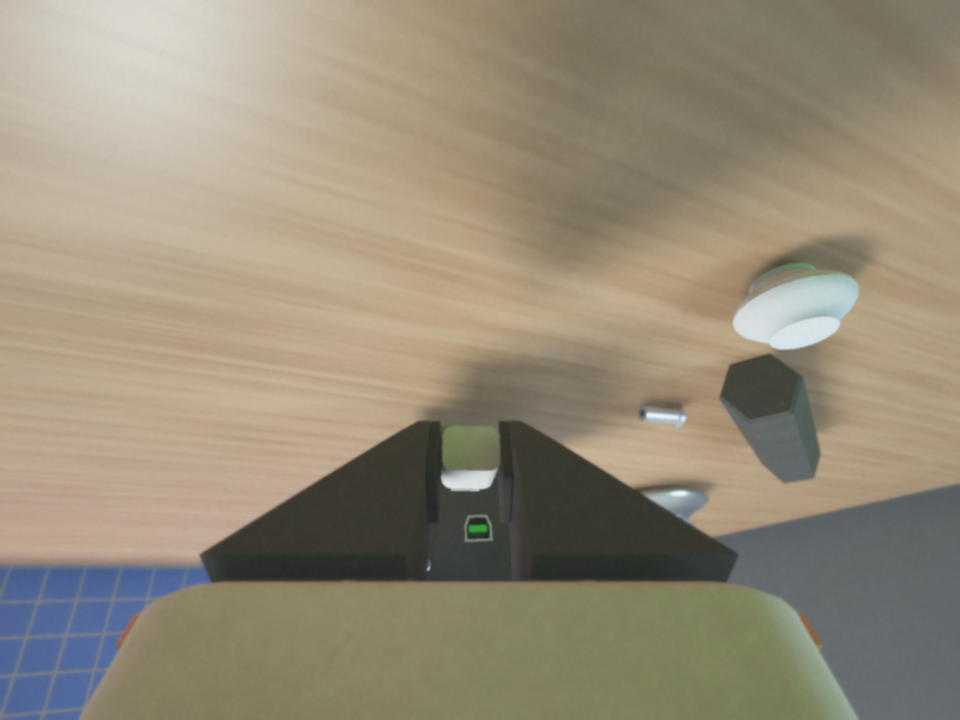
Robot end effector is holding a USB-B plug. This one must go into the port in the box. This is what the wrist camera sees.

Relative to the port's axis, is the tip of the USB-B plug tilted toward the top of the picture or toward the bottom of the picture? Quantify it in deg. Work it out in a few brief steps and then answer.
Tip at [465, 478]
30 mm back along its center line: [471, 449]
If it were straight, that would be at [471, 443]
The difference has a component of 6.1 px toward the bottom of the picture
At about 4.04 px/mm, that's 6.1 / 4.04 = 1.5 mm
Its tail end leans asin(1.5 / 30) = 3° that way, so its tip points toward the top of the picture
=> 3° up
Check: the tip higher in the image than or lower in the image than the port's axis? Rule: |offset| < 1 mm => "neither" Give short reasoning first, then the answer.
Tip at [465, 478], port at [478, 528]
Gap along the axis ≈ 42.0 mm
Pushed straight in, it lands at [459, 509]
Its miss has a component of 18.2 px toward the top of the picture
Scale that way ≈ 2.85 px/mm
Offset = 18.2 / 2.85 = 6.4 mm
=> higher
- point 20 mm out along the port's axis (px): [482, 516]
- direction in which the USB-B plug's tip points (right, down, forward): [-0.06, 0.44, 0.90]
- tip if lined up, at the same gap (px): [488, 500]
